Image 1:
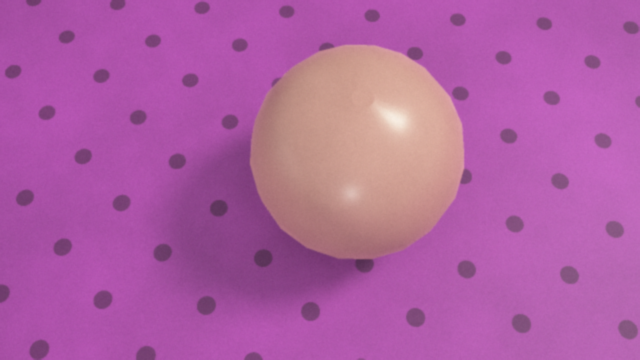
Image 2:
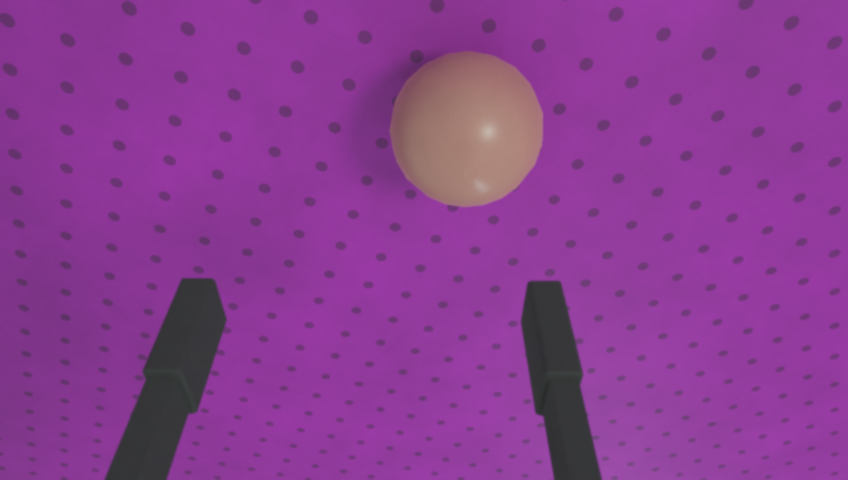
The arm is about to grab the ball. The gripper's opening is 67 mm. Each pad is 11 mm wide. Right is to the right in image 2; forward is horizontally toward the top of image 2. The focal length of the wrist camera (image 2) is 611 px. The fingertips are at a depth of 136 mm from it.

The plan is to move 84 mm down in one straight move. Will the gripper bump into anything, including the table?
No

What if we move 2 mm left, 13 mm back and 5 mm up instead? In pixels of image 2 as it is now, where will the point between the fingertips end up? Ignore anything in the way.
(366, 355)

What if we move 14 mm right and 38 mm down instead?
(431, 196)
